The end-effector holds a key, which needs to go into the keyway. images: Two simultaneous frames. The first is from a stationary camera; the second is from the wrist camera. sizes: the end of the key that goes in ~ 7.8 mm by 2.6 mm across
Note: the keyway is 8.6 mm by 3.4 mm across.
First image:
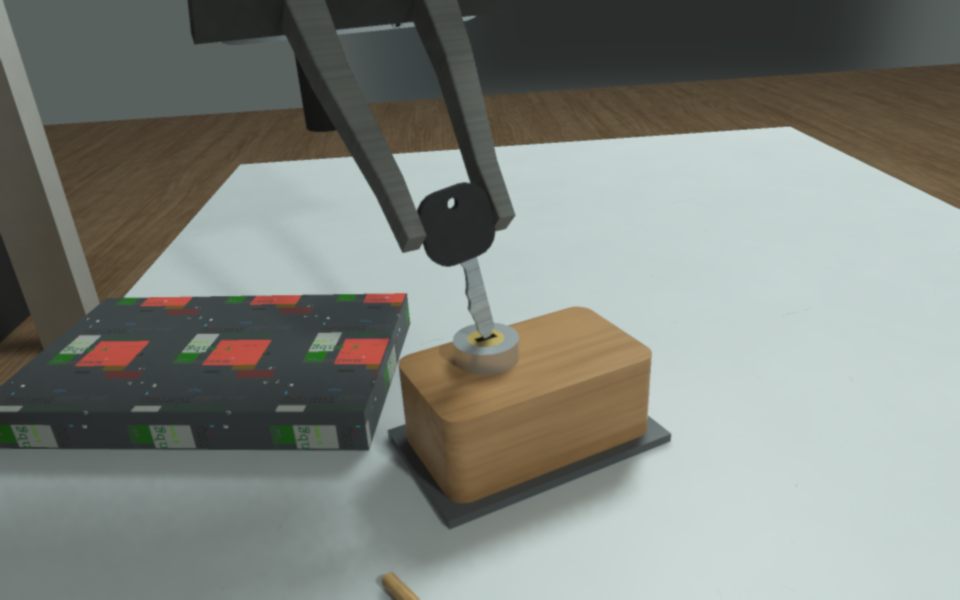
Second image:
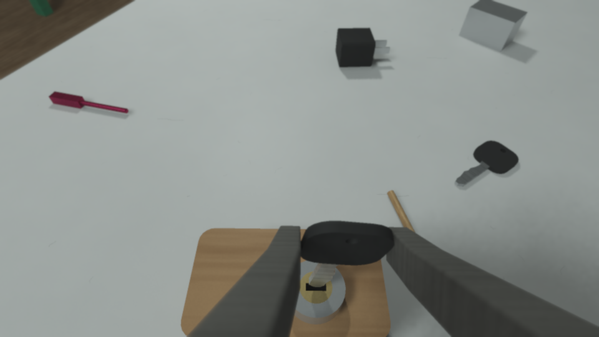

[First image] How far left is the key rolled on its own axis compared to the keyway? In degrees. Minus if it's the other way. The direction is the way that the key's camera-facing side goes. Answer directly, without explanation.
0

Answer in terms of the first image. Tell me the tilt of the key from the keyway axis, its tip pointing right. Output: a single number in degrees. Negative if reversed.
10

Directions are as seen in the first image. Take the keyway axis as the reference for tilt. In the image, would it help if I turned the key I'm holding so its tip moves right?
No

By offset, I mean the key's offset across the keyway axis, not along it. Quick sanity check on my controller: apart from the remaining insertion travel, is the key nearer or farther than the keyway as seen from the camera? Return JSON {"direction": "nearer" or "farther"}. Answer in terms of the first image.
{"direction": "nearer"}

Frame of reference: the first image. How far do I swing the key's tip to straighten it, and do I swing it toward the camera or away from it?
2°, away from the camera
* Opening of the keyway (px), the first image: (485, 337)
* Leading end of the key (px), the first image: (485, 335)
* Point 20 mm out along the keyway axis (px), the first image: (483, 289)
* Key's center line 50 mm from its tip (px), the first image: (452, 210)
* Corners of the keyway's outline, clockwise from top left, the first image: (473, 339), (493, 333), (498, 336), (477, 342)
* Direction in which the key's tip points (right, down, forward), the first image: [0.24, 0.89, 0.40]
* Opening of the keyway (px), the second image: (315, 286)
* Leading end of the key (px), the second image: (316, 283)
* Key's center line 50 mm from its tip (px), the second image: (349, 238)
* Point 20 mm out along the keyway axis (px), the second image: (318, 266)
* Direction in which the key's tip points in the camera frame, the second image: [-0.15, 0.54, 0.82]
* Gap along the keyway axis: 1.3 mm
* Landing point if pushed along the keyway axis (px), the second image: (316, 285)
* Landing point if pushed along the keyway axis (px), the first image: (485, 339)

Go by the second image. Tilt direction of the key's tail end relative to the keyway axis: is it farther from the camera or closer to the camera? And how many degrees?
Closer, 5 degrees

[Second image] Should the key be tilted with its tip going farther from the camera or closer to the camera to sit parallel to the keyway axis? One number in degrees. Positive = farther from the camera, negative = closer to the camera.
-5
